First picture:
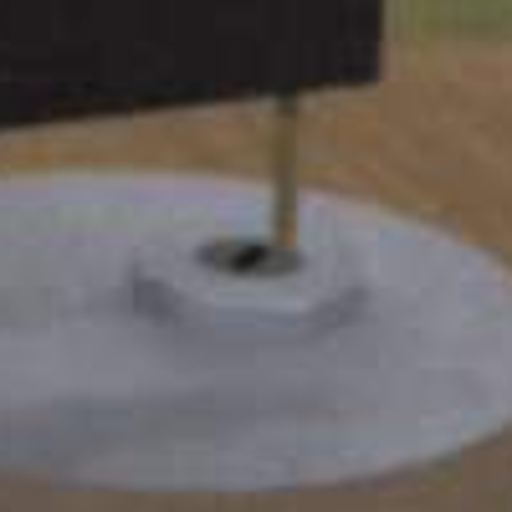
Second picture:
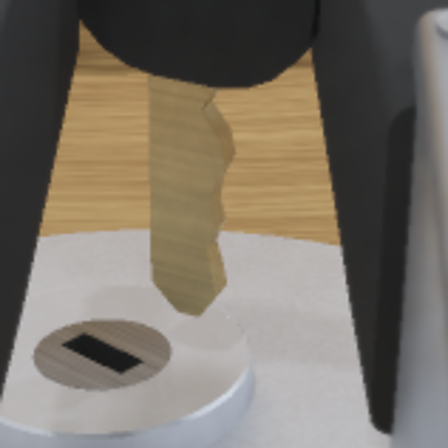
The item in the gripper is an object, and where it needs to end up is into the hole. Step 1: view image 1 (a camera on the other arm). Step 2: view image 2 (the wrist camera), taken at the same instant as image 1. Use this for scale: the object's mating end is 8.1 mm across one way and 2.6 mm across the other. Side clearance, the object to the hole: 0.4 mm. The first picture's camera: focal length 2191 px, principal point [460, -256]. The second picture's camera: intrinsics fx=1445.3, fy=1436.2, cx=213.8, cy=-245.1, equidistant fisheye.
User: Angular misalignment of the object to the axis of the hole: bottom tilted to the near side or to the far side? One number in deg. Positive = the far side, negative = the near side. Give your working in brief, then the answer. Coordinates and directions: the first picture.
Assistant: If it were straight, the object would be seen about 69° from end-on
It's seen about 66° from end-on
Its rear end leans 69 - 66 = 3° to the near side, so its bottom points to the far side
Final answer: 3

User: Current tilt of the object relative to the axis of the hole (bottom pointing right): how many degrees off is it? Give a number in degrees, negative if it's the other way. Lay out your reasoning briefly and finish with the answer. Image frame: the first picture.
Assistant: Bottom at [283, 247]
10 mm back along its center line: [286, 171]
If it were straight, that would be at [291, 169]
The difference has a component of 4.9 px left
At about 8.19 px/mm, that's 4.9 / 8.19 = 0.6 mm
Its rear end leans asin(0.6 / 10) = 3° that way, so its bottom points right
Final answer: 3

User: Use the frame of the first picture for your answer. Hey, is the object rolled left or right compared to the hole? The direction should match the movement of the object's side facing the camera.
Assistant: Right

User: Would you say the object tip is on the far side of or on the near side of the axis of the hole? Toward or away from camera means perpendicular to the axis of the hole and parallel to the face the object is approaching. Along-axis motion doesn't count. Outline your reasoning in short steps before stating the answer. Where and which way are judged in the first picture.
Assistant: The first picture: bottom at [283, 247], hole at [250, 257]
The second picture: bottom at [193, 308], hole at [102, 353]
Let g be the gap along the axis, d the offset away from the first picture's camera, and s the offset to the right in the first picture
s ≈ 4.0 mm
In the first picture it looks 1.5 mm out along the axis: 0.93 g + 0.36 d = 1.5
In the second picture it looks 9.4 mm across the axis (right is positive): -0.89 d + 0.46 s = 9.4
Solving: g = 4.9 mm, d = -8.5 mm
Final answer: Near side

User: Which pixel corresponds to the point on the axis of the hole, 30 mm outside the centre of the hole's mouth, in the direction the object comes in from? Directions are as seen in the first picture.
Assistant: [272, 29]

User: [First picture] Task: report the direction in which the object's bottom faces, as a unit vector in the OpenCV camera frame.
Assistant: [-0.05, 0.98, 0.19]

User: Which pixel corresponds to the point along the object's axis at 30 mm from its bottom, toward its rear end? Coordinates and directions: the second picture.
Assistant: [193, 39]

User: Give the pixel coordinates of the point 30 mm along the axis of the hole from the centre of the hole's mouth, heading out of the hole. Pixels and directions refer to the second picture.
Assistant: [83, 83]

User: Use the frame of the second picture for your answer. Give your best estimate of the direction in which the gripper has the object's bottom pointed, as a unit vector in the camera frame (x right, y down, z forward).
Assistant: [0.00, 0.98, 0.21]

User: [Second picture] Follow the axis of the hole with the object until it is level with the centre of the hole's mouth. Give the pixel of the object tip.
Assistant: [195, 348]

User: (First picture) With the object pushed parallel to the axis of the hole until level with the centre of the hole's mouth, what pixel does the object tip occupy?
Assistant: [280, 285]

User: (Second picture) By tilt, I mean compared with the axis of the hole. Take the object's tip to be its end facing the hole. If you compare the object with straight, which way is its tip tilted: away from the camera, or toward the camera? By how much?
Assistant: Away from the camera, 5 degrees

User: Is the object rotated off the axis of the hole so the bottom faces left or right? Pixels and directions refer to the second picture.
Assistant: Left
